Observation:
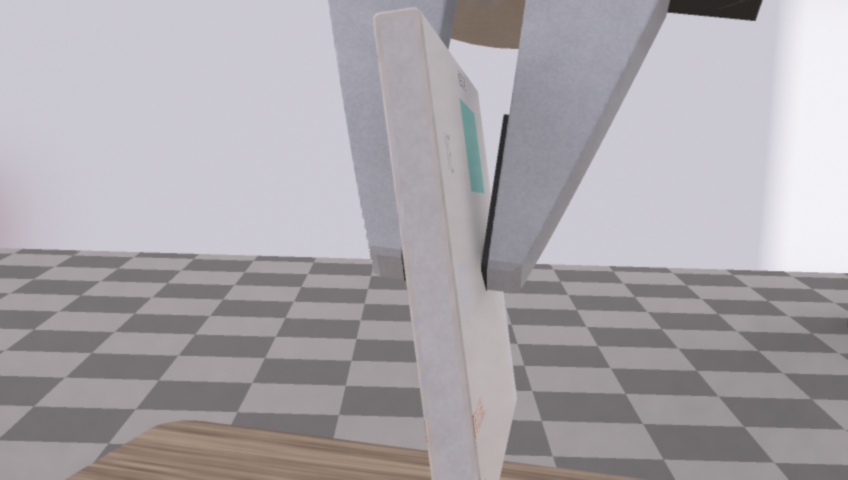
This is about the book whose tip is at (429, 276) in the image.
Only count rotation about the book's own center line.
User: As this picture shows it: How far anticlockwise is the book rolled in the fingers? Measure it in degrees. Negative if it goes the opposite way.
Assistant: 14.0
